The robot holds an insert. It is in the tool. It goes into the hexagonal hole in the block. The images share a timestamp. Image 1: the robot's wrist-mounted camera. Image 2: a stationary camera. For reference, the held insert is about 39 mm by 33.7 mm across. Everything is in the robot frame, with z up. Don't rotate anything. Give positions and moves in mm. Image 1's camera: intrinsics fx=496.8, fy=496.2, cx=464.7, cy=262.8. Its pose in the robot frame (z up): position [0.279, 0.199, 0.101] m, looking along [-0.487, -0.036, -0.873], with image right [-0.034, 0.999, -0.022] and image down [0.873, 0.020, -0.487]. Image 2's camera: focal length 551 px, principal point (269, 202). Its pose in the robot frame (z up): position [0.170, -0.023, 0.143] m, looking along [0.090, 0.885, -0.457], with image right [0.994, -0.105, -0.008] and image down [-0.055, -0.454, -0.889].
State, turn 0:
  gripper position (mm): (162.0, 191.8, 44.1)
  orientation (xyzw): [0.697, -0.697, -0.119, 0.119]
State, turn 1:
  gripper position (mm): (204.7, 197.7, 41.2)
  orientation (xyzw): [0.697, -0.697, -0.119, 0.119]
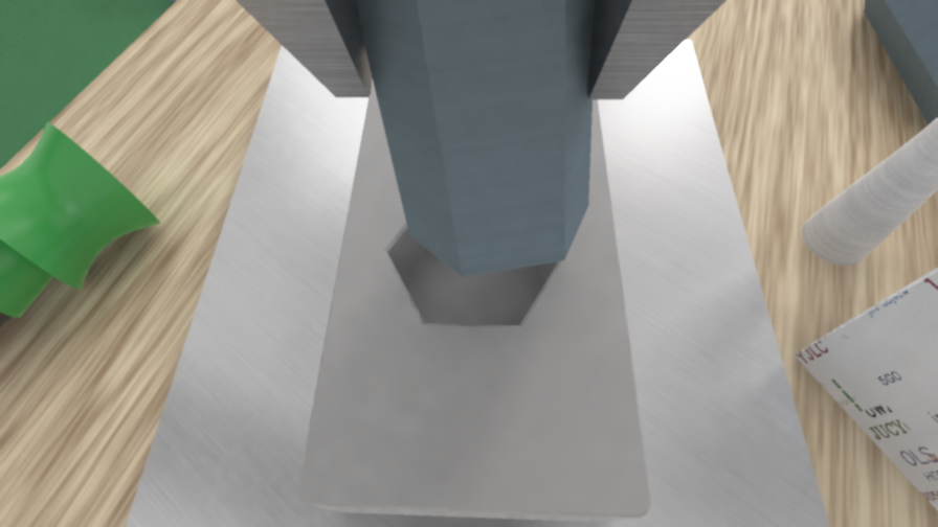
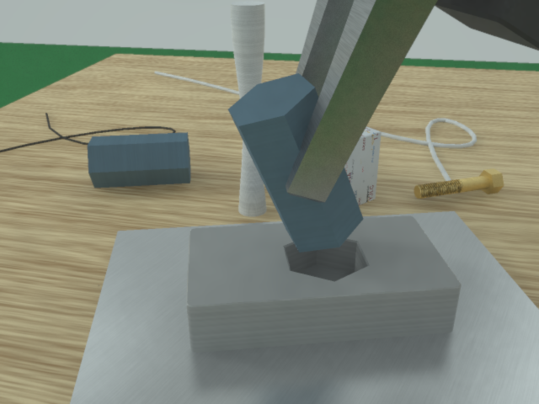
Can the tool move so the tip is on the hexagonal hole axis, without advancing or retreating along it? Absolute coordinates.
(204.8, 192.3, 41.2)
